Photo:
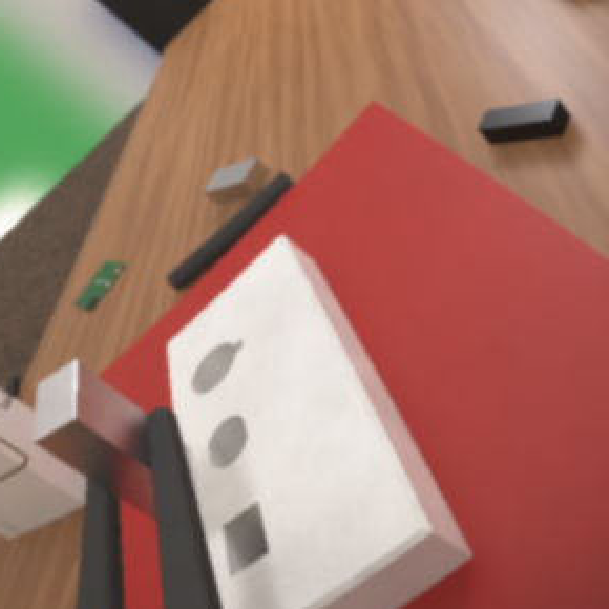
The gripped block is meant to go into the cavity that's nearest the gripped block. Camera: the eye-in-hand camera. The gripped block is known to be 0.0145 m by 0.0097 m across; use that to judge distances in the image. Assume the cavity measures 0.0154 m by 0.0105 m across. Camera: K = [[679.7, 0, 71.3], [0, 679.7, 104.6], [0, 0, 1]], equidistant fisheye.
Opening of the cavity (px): (244, 538)
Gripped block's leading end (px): (176, 485)
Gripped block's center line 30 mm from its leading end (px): (75, 414)
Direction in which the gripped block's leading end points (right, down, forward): [0.68, 0.69, 0.25]
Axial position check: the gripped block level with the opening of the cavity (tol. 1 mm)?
No
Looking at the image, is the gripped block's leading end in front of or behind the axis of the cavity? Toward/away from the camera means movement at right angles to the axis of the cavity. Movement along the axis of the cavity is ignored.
Behind
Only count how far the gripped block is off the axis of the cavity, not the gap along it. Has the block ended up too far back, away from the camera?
Yes
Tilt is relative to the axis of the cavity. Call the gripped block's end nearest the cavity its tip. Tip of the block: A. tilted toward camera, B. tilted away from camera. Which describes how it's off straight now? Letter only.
B
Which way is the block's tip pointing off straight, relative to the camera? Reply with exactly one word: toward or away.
away
